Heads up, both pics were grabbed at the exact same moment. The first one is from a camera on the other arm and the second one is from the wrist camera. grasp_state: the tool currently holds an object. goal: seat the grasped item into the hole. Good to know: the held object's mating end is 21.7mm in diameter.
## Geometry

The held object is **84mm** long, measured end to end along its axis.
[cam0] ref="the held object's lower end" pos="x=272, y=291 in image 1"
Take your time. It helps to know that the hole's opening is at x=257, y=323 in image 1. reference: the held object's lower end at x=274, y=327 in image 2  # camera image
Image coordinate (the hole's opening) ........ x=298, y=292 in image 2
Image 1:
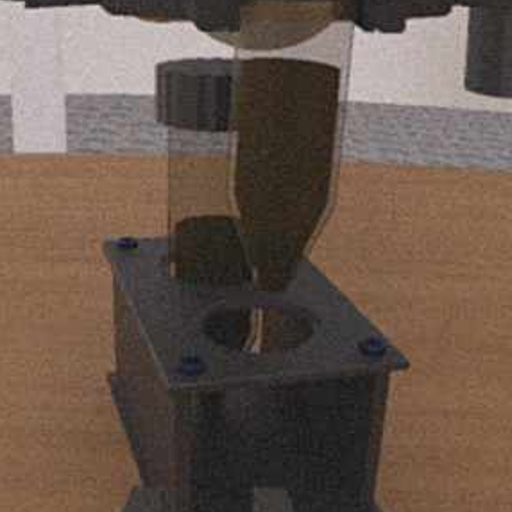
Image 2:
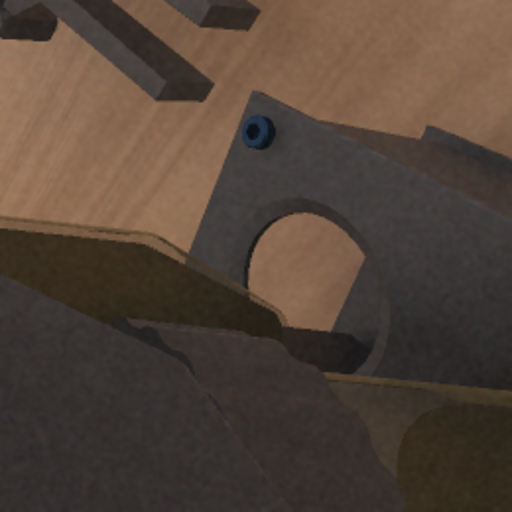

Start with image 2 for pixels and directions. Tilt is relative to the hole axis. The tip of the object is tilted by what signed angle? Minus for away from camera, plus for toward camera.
+2°

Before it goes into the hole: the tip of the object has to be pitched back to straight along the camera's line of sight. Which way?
Away from the lens

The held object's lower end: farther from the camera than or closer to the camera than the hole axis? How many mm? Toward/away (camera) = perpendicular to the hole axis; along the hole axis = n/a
0.6 mm closer

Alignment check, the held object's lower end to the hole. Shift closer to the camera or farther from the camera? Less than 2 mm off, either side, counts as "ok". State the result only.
ok

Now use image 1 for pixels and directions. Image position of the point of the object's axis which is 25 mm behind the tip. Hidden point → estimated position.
x=282, y=173

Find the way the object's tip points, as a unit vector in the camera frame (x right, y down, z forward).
[-0.04, 0.88, 0.47]

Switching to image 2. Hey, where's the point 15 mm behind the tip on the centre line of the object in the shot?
x=176, y=318

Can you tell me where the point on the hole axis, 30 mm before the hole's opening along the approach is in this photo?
x=111, y=268

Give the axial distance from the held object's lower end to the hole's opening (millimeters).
5.1

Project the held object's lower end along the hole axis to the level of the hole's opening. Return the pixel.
x=304, y=330

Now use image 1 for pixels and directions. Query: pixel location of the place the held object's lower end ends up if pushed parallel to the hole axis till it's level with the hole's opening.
x=270, y=315
